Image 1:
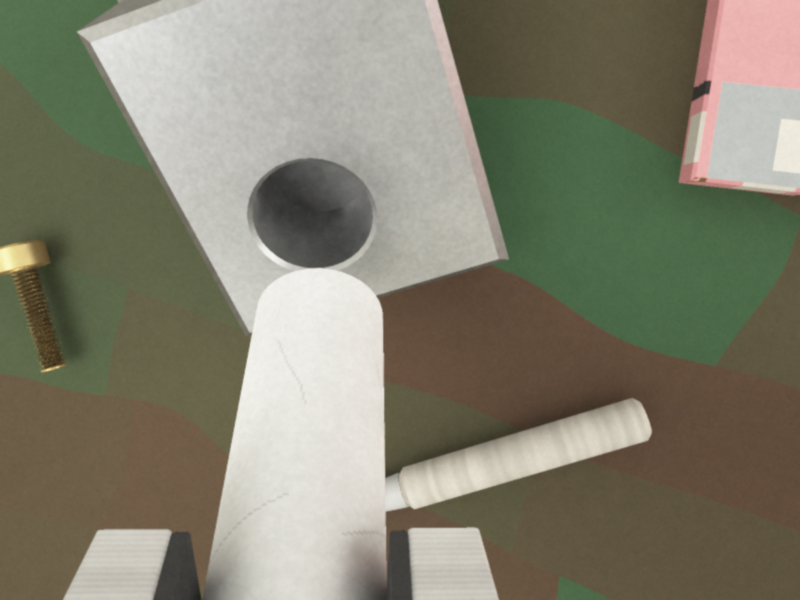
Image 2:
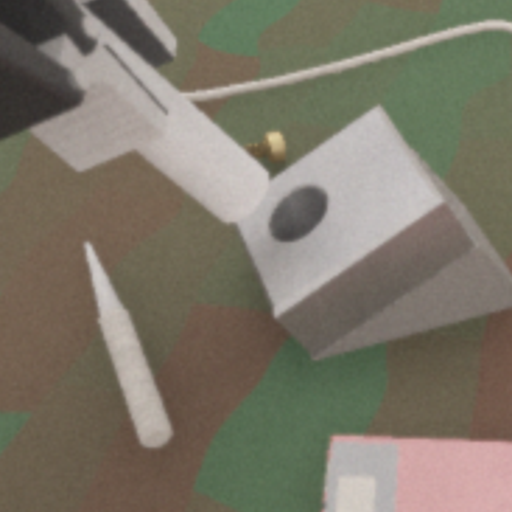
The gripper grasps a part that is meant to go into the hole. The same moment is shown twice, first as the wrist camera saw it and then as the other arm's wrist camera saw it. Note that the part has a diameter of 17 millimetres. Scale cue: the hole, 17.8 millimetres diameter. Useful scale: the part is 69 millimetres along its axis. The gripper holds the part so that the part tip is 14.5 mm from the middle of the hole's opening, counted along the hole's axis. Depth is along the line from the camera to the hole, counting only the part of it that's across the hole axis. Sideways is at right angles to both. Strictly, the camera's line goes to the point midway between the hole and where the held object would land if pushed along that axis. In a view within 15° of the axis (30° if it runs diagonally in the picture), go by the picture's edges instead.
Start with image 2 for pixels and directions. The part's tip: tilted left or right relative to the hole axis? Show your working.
Tip at (242, 194)
20 mm back along its center line: (190, 149)
If it were straight, that would be at (198, 145)
The difference has a component of 9.2 px left
At about 4.13 px/mm, that's 9.2 / 4.13 = 2.2 mm
Its back end leans asin(2.2 / 20) = 6° that way, so its tip points right
=> Right
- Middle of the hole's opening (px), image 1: (312, 219)
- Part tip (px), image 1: (320, 317)
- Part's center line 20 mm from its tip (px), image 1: (310, 435)
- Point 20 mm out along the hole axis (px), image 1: (302, 292)
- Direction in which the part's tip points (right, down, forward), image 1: [-0.03, -0.65, 0.76]
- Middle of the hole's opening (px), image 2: (296, 212)
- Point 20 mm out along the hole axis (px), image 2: (257, 166)
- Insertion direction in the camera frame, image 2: [0.43, 0.56, 0.71]
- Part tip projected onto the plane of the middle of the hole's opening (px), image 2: (271, 227)
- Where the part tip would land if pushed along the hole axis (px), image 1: (325, 263)
